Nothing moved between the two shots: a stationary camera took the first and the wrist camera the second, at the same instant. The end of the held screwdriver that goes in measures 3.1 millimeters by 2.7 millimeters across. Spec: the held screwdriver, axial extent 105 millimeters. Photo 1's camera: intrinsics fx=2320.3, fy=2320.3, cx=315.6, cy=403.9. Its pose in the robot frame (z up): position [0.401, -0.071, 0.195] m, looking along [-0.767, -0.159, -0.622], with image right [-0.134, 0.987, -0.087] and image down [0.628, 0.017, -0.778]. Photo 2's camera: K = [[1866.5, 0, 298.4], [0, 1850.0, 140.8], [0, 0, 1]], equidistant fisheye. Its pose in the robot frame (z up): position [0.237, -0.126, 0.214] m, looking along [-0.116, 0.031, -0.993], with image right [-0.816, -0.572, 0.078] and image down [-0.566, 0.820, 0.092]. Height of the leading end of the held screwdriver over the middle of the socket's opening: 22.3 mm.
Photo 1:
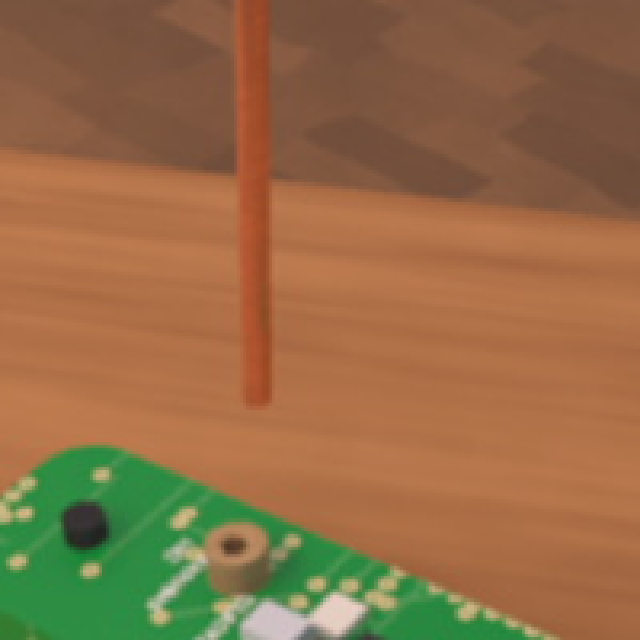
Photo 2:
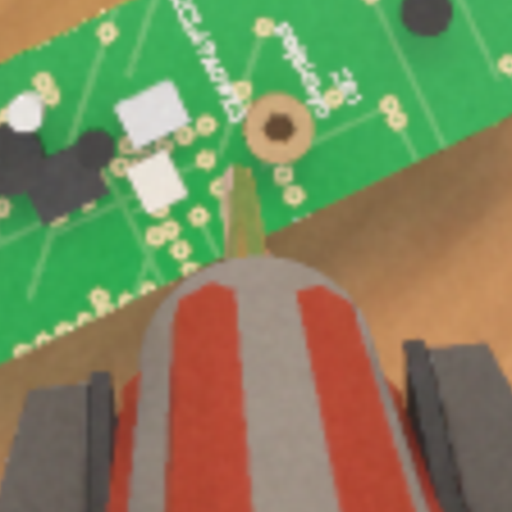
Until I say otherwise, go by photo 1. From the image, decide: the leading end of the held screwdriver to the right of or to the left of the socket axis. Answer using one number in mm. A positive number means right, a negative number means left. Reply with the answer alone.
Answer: 4
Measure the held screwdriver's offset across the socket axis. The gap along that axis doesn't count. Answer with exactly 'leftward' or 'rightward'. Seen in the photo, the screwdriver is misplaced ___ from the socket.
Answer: rightward
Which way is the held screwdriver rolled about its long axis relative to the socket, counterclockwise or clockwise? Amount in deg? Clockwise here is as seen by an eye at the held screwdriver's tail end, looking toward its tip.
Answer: Hard to tell from this view: probably between 14 degrees clockwise and 21 degrees counterclockwise. A closer look or another angle would help.
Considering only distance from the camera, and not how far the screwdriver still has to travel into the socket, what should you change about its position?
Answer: Move it farther from the camera
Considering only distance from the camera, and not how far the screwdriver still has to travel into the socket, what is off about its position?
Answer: It is too close to the camera
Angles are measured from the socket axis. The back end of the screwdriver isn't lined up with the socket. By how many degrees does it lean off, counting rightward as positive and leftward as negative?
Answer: +5°
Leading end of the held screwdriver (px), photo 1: (256, 401)
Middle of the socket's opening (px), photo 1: (235, 543)
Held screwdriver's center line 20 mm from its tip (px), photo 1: (254, 237)
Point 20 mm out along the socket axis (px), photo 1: (214, 401)
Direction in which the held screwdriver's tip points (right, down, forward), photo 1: [0.00, 0.79, 0.61]
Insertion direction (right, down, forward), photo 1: [0.09, 0.78, 0.62]
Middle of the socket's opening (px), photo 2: (279, 129)
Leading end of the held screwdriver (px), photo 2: (238, 180)
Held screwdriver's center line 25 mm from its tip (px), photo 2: (244, 245)
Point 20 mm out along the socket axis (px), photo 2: (294, 148)
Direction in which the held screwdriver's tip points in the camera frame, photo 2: [-0.05, -0.18, 0.98]
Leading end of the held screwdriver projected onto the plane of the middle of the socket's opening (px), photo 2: (228, 155)
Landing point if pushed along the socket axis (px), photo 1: (278, 561)
